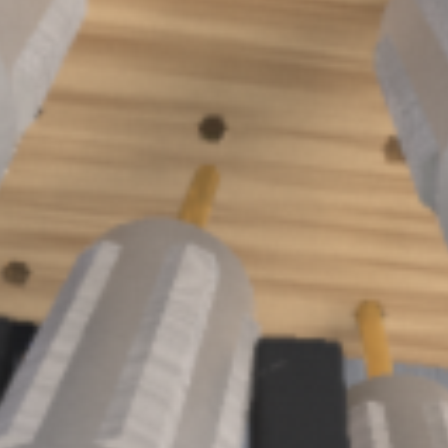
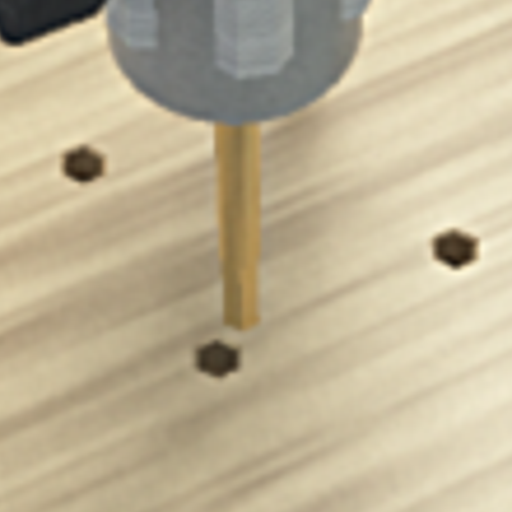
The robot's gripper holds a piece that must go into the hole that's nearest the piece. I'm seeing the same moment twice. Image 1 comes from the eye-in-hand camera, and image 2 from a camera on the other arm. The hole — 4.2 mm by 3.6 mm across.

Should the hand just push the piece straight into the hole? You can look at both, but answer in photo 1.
Not yet. Swing the piece's rear end 5° right, pivoting on its tip. Shift the piece 3.1 mm toward the camera. Then slide it straight in.
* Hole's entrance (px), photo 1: [212, 129]
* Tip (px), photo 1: [207, 175]
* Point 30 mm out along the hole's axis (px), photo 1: [207, 206]
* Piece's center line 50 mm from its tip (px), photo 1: [148, 342]
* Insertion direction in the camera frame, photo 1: [0.07, -0.38, 0.92]
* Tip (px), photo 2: [241, 316]
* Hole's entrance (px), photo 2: [217, 356]
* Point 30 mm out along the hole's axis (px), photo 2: [237, 147]
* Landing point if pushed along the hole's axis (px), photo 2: [234, 383]
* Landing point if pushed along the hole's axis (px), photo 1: [209, 150]
